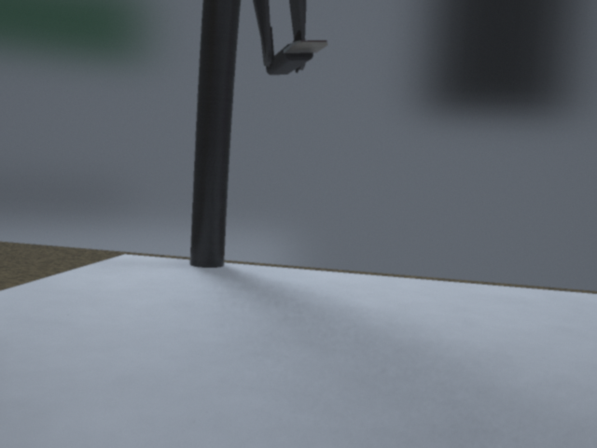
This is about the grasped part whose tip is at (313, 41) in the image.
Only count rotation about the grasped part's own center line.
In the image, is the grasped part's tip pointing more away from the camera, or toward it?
toward

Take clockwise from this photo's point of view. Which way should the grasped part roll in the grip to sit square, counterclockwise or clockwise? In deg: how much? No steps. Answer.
7° clockwise

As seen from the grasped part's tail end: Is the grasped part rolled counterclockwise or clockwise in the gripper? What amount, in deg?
7° clockwise
